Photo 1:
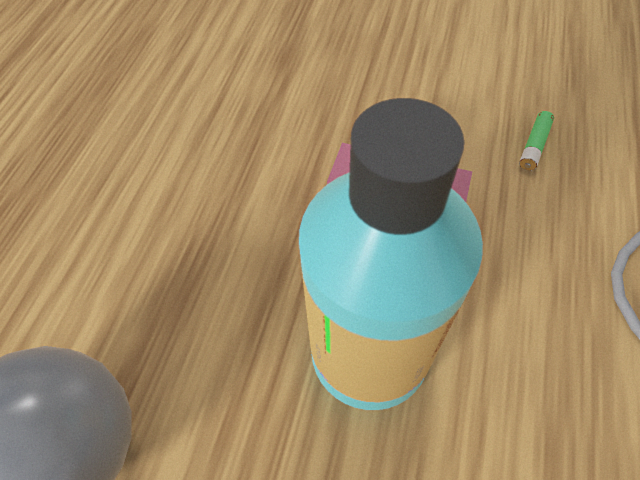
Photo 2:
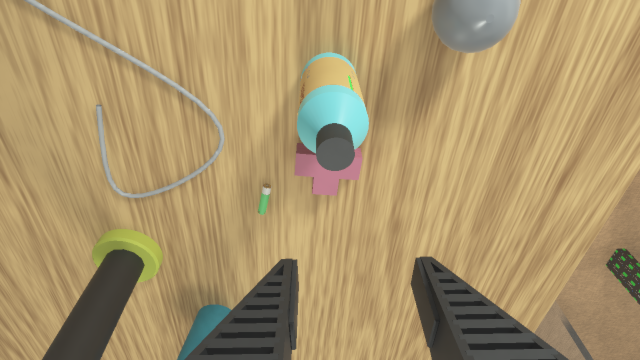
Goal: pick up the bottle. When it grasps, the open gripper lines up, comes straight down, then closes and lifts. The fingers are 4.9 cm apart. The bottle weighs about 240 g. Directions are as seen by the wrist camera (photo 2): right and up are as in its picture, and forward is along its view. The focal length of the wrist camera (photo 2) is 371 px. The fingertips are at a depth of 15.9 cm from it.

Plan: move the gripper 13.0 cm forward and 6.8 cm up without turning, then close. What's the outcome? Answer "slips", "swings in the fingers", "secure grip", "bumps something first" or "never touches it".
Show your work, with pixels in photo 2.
Open fingertips: (308, 143) and (371, 142)
Their height above the table: 13.1 cm
Way in: clear.
The fingers overlap it by 2.4 cm from their tips.
Width at the pads: 2.7 cm
Once gripped, the pads press on it head-on.
Weight: about 240 g
Center of mass: (330, 104), 0.3 cm horizontally from the middle of where it's gripped
The pads can hold that.
Answer: secure grip
